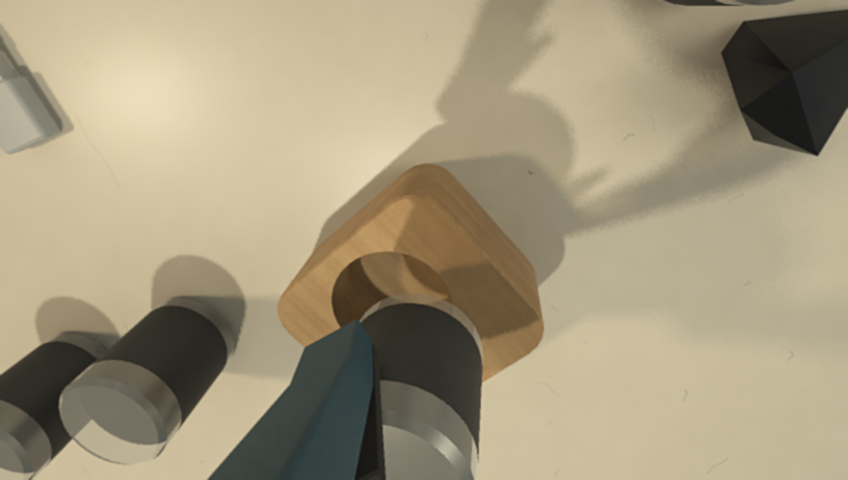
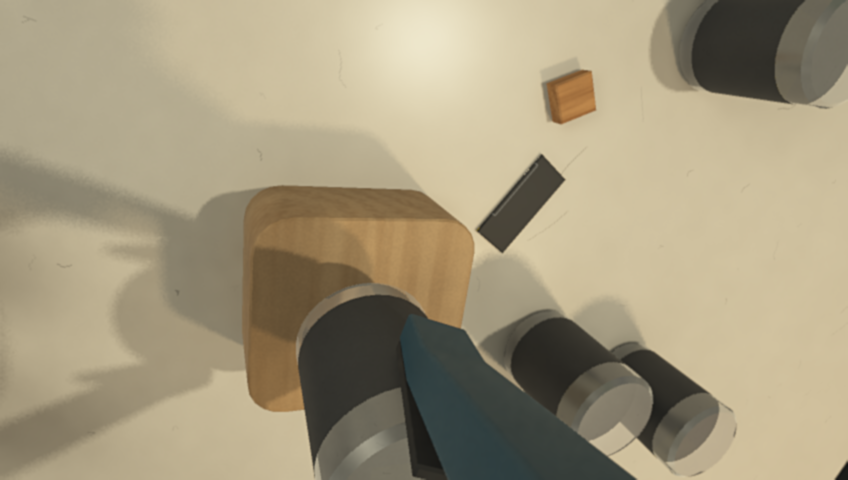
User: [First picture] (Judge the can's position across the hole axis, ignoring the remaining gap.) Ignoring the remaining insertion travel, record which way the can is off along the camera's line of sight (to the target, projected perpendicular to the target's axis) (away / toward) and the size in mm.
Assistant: Away, 1.6 mm
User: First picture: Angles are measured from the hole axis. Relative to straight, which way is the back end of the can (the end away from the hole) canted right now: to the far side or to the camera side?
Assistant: Camera side
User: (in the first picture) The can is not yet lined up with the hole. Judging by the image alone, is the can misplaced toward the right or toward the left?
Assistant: Toward the right
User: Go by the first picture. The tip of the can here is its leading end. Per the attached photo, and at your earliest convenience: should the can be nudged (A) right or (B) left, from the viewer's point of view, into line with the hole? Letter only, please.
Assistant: B
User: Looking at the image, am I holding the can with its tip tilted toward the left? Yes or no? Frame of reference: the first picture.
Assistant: No
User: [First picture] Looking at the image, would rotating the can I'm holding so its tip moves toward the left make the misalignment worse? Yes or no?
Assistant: No
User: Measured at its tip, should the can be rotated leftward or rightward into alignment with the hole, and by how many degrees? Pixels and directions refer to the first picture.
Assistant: Leftward, 2°
